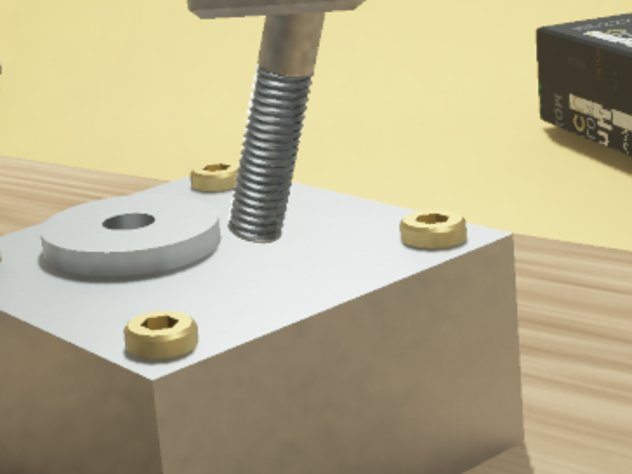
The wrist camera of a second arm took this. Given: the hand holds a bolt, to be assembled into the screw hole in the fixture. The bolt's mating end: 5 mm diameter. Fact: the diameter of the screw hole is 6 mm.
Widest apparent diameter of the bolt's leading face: 55 px
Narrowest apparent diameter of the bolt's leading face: 23 px
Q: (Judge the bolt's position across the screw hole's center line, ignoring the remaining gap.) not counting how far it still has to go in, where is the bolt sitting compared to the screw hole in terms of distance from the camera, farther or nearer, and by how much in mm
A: nearer, 27 mm
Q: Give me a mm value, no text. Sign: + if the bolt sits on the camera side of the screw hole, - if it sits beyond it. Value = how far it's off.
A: 27
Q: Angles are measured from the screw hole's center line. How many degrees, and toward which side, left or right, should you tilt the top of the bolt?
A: 14 degrees, left
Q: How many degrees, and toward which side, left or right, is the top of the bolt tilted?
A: 14 degrees, right
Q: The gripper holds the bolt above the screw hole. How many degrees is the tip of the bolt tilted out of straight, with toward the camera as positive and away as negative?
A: -8°
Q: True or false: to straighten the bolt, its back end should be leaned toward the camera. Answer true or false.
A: false
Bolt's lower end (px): [254, 231]
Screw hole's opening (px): [128, 221]
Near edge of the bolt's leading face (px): [255, 243]
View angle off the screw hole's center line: 72°
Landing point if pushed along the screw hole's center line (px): [260, 302]
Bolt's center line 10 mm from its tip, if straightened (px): [243, 124]
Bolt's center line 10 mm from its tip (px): [273, 129]
